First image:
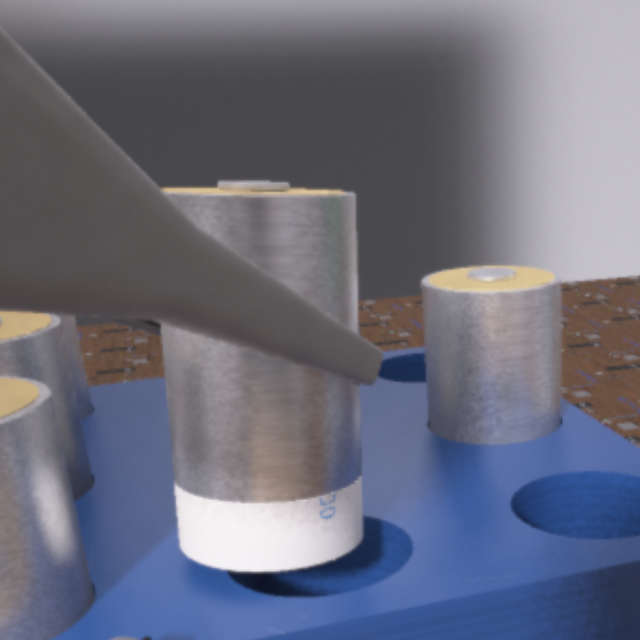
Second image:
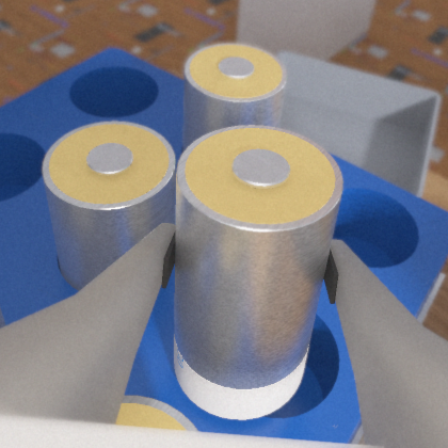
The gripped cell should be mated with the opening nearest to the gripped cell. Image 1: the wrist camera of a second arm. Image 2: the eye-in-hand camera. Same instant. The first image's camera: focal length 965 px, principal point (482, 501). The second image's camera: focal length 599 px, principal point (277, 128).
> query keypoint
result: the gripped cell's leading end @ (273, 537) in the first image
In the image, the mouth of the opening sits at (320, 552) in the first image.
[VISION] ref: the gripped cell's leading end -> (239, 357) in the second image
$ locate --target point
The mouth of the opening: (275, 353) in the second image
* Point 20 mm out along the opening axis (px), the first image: (309, 448)
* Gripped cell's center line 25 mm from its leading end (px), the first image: (266, 405)
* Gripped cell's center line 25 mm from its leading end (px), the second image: (247, 292)
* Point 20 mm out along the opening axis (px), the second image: (284, 308)
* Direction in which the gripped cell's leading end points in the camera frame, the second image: [-0.10, 0.82, 0.56]
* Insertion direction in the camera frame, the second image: [-0.11, 0.77, 0.63]
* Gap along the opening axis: 1 mm
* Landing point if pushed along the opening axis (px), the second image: (239, 360)
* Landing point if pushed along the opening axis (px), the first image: (274, 545)

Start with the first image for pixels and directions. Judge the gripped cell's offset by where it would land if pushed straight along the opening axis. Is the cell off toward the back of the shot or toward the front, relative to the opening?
Toward the back

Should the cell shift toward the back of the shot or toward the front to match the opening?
Toward the front

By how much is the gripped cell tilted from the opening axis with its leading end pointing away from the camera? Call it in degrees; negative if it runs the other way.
-3.7

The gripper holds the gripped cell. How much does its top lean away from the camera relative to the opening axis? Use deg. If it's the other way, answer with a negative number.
+3.7

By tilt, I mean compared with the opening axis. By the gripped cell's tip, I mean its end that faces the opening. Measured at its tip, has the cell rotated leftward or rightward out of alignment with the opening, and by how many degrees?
Leftward, 3.6°

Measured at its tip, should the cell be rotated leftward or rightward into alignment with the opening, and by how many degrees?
Rightward, 3.6°

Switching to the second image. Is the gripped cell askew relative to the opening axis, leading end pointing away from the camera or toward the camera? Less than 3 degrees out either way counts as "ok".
Toward
